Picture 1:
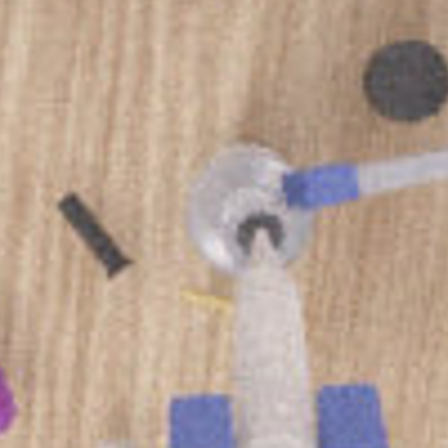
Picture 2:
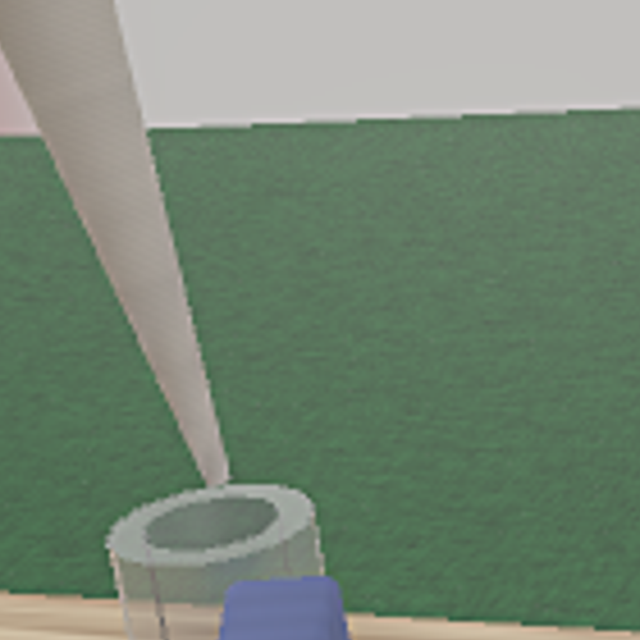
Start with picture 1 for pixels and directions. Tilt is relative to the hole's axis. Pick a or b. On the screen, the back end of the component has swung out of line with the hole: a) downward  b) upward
a
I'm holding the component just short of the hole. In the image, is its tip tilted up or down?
Up
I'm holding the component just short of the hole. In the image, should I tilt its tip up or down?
Down
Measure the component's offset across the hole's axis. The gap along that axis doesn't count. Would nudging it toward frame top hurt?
Yes
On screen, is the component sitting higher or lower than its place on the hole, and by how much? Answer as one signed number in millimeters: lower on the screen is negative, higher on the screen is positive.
+1.5 mm
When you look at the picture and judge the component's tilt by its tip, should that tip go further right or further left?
The tip should go further left.
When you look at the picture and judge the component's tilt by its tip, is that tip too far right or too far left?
The tip is too far right.
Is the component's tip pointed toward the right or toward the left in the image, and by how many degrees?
Toward the right, 1.7°
